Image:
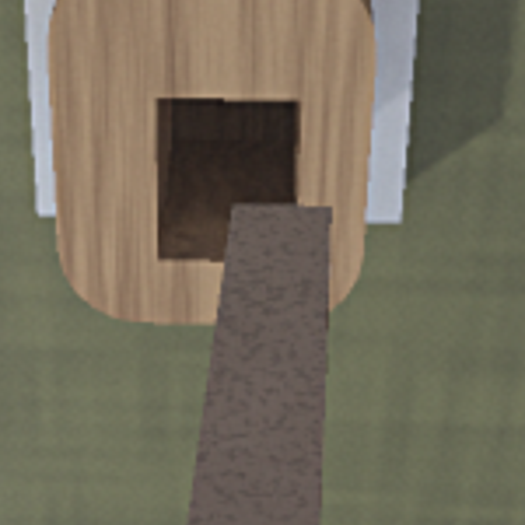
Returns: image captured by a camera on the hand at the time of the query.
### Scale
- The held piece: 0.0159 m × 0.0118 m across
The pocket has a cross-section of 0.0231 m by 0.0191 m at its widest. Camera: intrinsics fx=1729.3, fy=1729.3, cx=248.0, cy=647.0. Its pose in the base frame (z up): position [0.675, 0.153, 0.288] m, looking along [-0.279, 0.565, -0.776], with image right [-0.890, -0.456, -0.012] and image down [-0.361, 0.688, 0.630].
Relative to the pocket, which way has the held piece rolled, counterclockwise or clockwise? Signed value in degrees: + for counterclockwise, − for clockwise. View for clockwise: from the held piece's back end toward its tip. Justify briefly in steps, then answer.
Across its tip, its midline runs from (240, 262) to (323, 264)
Matched to the pocket, that would run from (240, 261) to (323, 265)
So it's rolled about 1° counterclockwise
Final answer: 1
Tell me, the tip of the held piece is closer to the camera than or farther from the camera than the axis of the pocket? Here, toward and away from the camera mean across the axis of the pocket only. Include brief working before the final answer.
Tip at (281, 263), pocket at (227, 183)
Gap along the axis ≈ 26.2 mm
Pushed straight in, it lands at (281, 173)
Its miss has a component of 10.6 px closer to the camera
Scale that way ≈ 7.07 px/mm
Offset = 10.6 / 7.07 = 1.5 mm
Final answer: closer
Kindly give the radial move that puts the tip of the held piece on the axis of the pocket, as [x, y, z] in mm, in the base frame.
[5.7, 4.5, 0.0]
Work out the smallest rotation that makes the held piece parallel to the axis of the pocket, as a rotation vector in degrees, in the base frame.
[1, -2, 0]
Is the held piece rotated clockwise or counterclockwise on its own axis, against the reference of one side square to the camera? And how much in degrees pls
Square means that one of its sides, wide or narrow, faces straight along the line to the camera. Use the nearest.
counterclockwise, 4°
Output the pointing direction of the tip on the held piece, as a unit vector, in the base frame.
[-0.04, -0.02, -1.00]
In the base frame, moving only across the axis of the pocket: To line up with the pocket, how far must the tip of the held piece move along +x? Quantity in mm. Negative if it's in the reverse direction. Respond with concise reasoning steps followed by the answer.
Move right ≈ -7.1 mm, along [-0.90, -0.44, 0.00]
Move farther from the camera ≈ 1.5 mm, along [-0.44, 0.90, 0.00]
x: -7.1 × -0.9 + 1.5 × -0.44 = 5.7 mm
Final answer: 5.7
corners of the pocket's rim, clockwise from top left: (155, 97), (302, 100), (295, 263), (158, 260)
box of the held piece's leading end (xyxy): [240, 207, 325, 316]
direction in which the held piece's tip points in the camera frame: [0.05, -0.63, 0.78]
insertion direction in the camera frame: [0.01, -0.63, 0.78]
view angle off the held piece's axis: 27°
